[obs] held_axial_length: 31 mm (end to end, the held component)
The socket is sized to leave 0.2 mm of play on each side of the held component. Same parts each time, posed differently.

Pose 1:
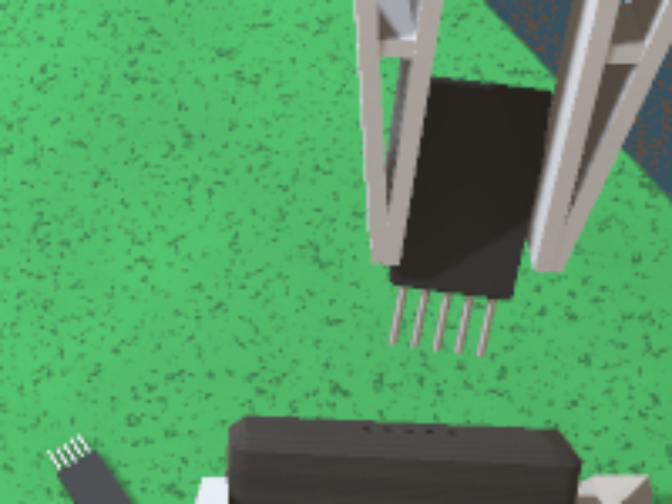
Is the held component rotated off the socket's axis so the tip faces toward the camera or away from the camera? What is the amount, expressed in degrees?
Toward, 3 degrees
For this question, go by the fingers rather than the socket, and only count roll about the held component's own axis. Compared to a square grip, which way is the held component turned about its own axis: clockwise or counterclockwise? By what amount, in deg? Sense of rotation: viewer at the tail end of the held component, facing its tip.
0 degrees
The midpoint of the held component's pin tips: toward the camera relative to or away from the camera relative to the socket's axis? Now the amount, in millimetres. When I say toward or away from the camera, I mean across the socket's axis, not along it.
Toward, 1.2 mm
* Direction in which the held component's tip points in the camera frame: [-0.10, 0.94, 0.32]

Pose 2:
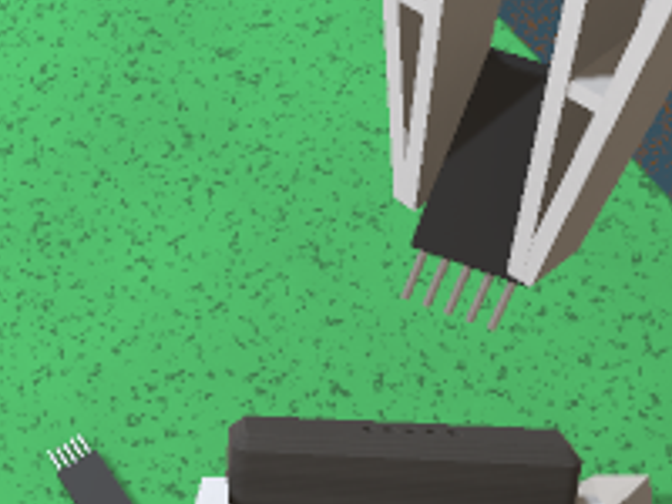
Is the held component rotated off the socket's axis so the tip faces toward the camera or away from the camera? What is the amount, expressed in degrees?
Away, 15 degrees
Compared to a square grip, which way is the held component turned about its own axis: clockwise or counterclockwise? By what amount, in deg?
Counterclockwise, 29 degrees
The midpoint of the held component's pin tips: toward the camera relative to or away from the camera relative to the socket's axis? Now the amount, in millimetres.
Toward, 3.6 mm
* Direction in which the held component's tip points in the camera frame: [-0.15, 0.77, 0.62]

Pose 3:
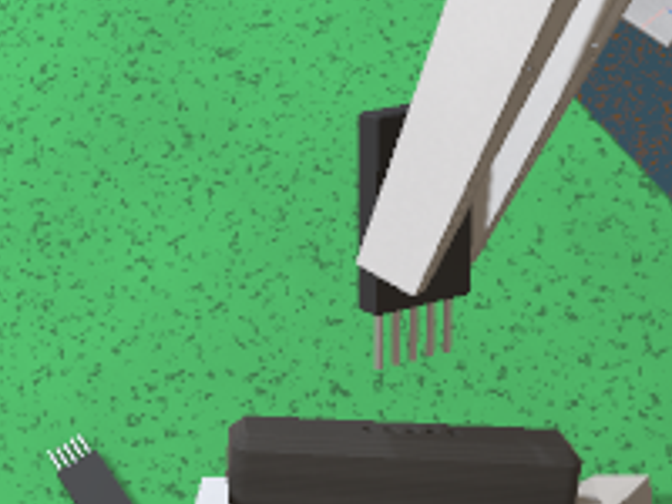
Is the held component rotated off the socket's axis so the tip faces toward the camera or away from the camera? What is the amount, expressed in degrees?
Away, 2 degrees
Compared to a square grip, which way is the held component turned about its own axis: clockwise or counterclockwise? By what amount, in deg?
Clockwise, 29 degrees
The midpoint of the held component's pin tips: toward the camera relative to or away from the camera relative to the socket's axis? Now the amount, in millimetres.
Away, 3.7 mm
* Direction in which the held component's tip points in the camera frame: [0.08, 0.94, 0.34]

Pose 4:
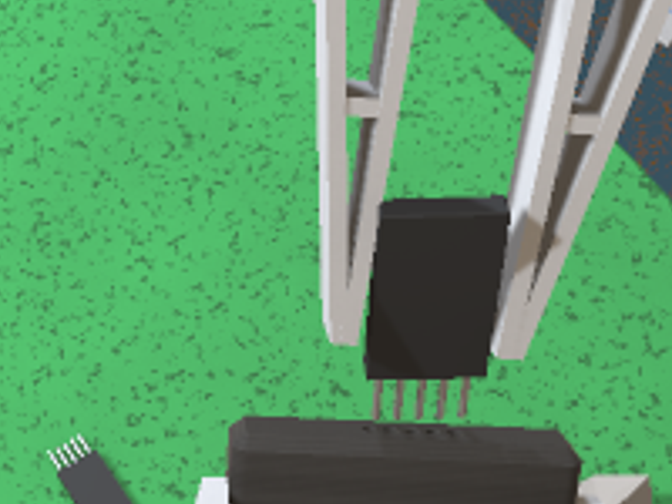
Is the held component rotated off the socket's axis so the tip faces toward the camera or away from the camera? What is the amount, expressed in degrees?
Away, 21 degrees
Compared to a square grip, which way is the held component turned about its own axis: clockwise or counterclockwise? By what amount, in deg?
Counterclockwise, 1 degree
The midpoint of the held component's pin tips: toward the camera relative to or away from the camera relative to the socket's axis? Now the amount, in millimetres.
Away, 1.3 mm
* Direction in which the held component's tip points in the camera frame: [0.10, 0.76, 0.64]
